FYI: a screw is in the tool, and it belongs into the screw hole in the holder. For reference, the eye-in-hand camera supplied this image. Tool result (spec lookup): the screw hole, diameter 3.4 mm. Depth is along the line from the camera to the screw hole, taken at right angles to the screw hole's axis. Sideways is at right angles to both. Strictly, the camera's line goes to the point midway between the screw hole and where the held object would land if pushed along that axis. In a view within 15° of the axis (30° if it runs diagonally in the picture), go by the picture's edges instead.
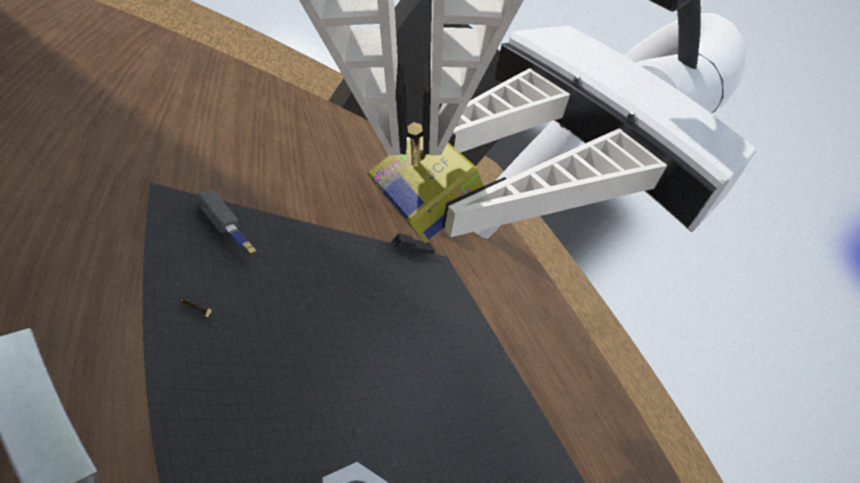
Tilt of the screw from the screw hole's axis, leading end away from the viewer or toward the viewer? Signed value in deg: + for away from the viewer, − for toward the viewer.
8
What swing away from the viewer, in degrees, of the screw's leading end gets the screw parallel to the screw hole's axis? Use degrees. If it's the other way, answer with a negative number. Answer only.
-8
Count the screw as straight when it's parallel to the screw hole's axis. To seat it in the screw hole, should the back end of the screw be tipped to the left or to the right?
left
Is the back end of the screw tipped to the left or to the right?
right
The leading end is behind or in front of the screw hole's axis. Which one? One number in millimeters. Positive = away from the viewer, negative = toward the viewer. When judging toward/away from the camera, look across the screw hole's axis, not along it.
-2.4
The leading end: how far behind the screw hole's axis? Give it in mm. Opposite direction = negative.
-2.4
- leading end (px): (415, 163)
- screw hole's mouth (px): (419, 155)
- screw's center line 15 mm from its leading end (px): (415, 135)
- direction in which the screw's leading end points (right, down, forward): [-0.02, 0.39, 0.92]
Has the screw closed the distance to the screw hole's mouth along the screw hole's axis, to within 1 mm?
yes
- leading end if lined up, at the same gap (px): (419, 154)
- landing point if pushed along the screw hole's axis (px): (416, 164)
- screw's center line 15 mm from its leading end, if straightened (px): (400, 135)
